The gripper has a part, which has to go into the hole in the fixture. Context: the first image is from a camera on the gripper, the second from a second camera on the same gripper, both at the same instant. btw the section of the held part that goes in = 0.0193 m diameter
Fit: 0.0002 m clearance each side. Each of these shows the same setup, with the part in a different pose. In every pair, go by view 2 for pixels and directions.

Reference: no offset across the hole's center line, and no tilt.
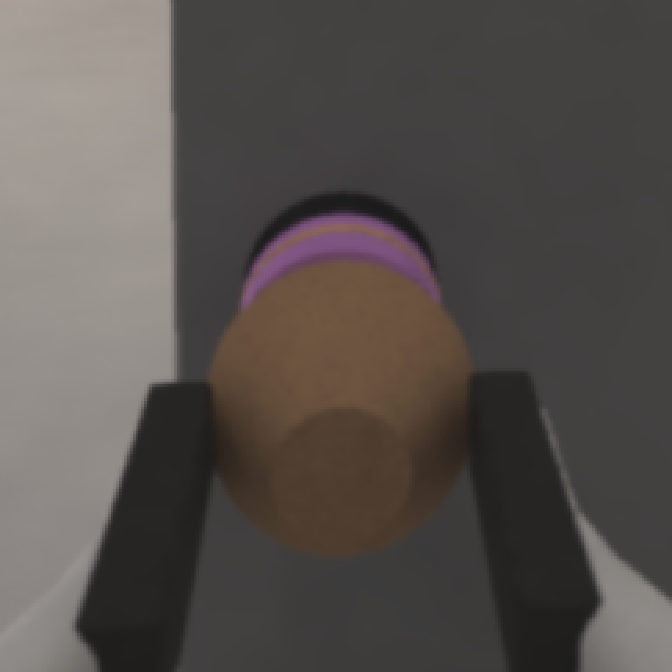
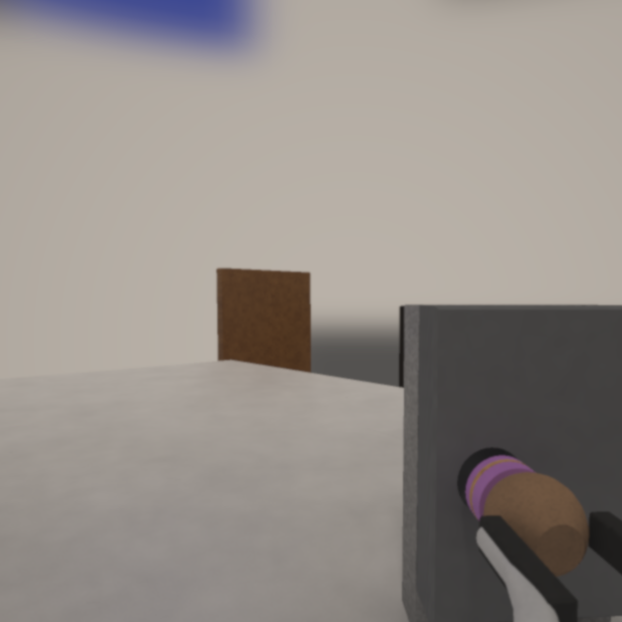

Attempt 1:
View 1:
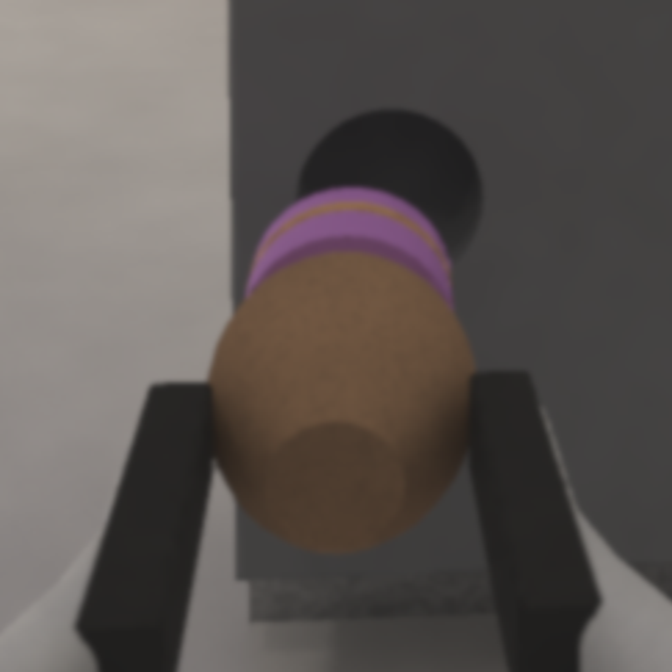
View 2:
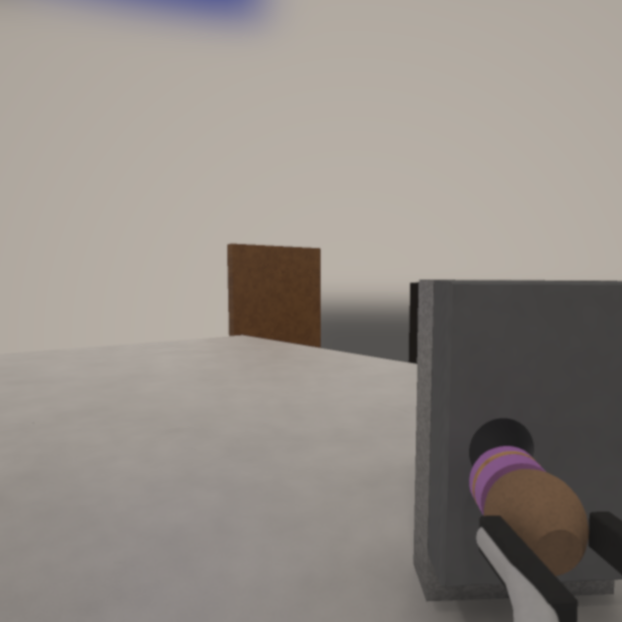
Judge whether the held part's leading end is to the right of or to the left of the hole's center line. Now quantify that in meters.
left, 0.0038 m
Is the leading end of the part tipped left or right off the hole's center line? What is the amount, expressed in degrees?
right, 2°
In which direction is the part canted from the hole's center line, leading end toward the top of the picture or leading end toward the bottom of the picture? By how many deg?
up, 4°
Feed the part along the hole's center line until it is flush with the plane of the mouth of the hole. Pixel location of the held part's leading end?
[488, 461]
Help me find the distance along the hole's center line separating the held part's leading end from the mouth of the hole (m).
0.0084 m

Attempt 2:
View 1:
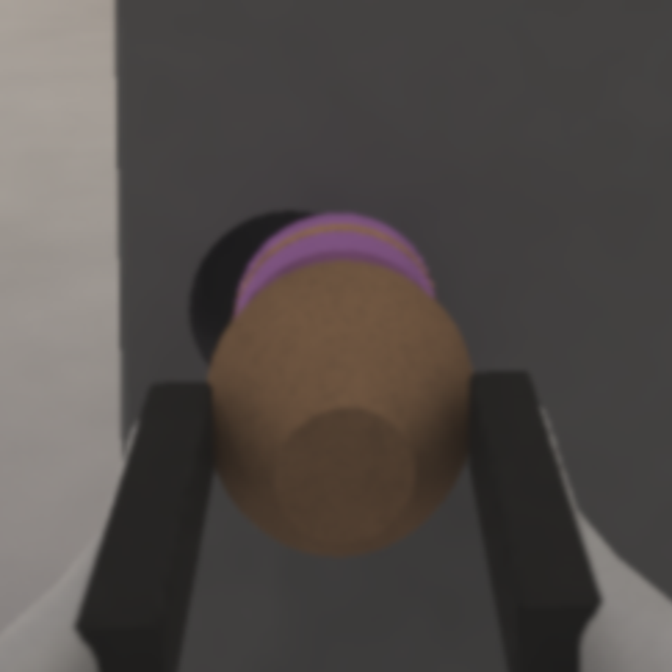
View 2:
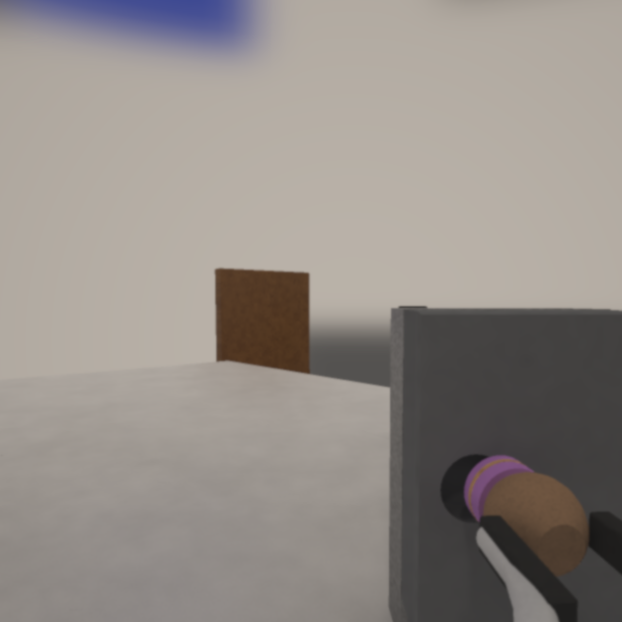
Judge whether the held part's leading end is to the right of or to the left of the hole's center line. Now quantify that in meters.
right, 0.0047 m
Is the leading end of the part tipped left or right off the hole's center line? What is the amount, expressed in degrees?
left, 1°
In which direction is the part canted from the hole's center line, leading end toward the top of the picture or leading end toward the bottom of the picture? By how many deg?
0°
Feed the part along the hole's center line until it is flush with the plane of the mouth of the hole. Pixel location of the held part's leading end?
[491, 483]
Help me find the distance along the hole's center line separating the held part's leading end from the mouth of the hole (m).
0.0003 m

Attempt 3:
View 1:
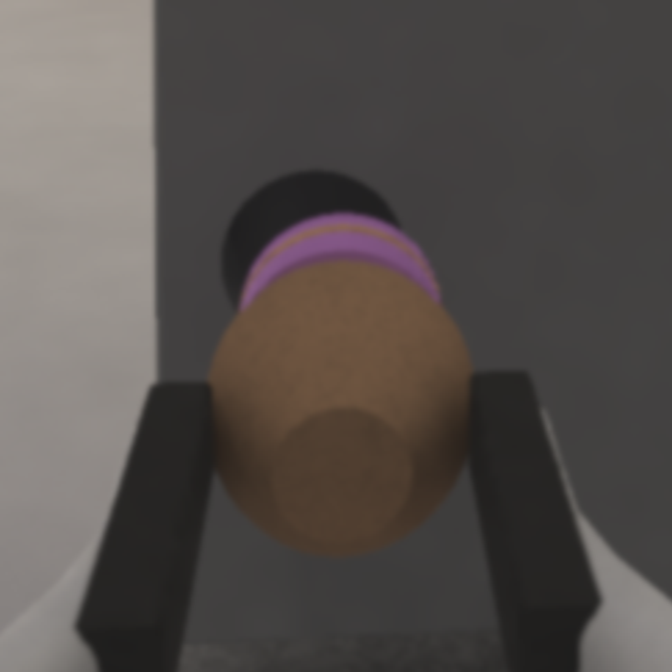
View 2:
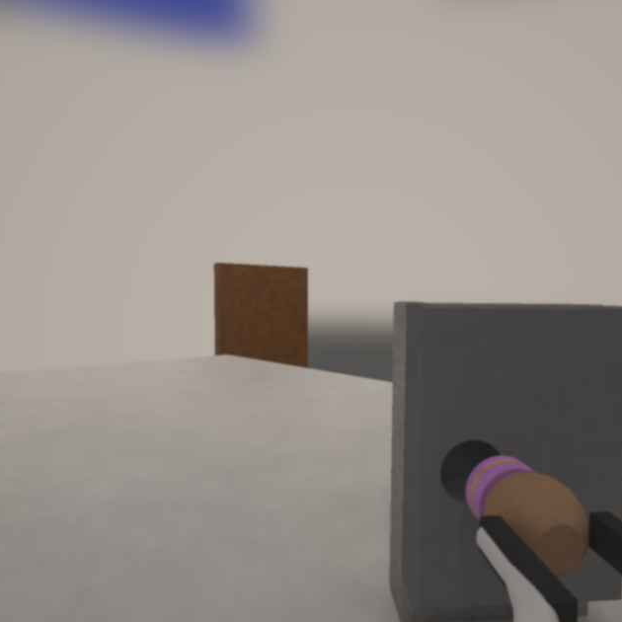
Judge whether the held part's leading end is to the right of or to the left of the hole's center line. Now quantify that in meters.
right, 0.0028 m
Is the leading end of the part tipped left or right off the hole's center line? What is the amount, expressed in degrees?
0°
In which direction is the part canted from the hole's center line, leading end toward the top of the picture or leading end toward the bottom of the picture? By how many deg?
down, 1°
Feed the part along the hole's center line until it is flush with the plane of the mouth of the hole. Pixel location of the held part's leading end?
[481, 472]
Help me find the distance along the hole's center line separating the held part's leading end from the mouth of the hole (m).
0.0098 m

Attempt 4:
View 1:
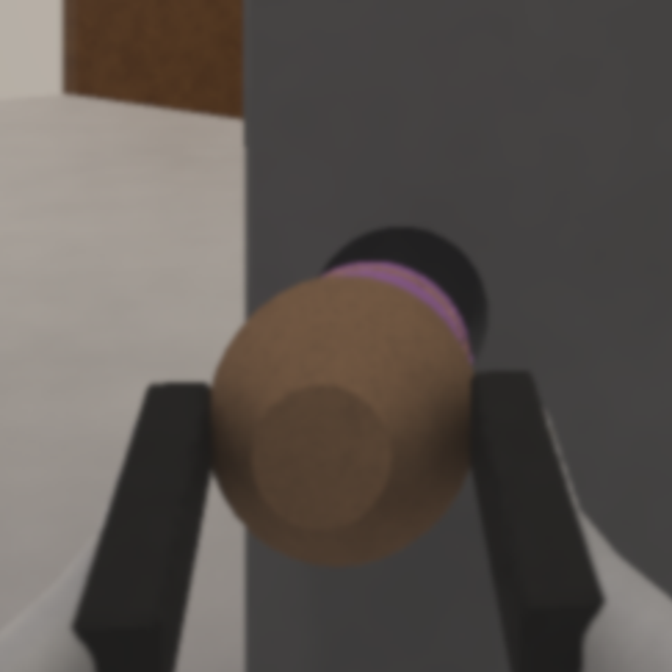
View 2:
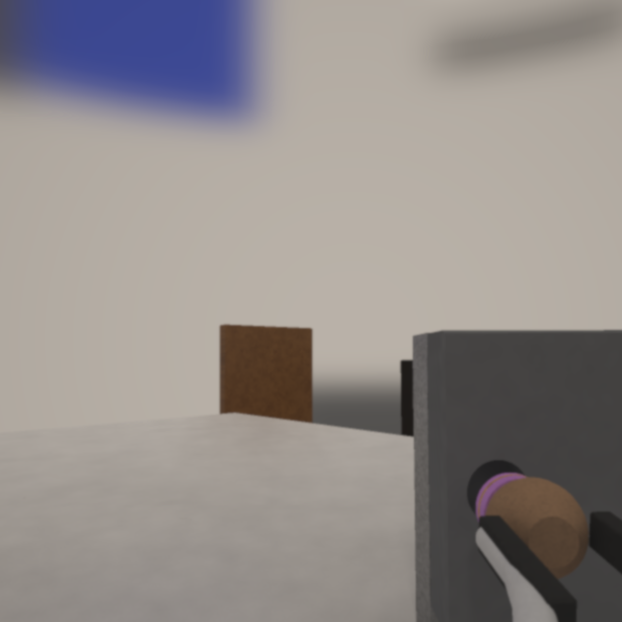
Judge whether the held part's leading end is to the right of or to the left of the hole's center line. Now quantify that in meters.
left, 0.0027 m
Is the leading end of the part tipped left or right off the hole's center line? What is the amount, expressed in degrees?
right, 8°
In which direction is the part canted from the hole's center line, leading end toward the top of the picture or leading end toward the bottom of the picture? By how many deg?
down, 5°
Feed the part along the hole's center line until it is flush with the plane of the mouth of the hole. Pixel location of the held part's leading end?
[489, 493]
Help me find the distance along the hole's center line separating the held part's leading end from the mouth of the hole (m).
0.0137 m
